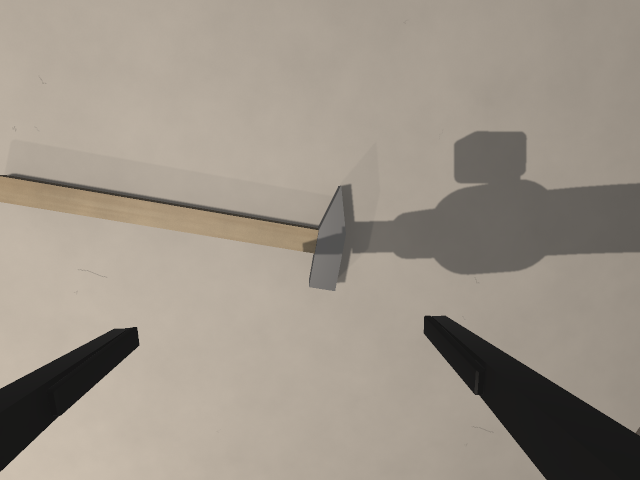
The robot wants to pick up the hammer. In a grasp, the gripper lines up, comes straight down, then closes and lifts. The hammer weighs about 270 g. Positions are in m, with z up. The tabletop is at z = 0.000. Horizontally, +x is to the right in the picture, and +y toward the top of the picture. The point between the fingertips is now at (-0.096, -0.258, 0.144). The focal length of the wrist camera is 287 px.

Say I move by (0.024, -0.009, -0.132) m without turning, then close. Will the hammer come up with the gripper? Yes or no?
Yes

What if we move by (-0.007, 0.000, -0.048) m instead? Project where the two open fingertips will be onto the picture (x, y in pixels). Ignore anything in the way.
(179, 291) and (373, 284)

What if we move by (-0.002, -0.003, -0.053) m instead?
(193, 292) and (380, 285)

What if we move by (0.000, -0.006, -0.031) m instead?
(179, 315) and (396, 307)
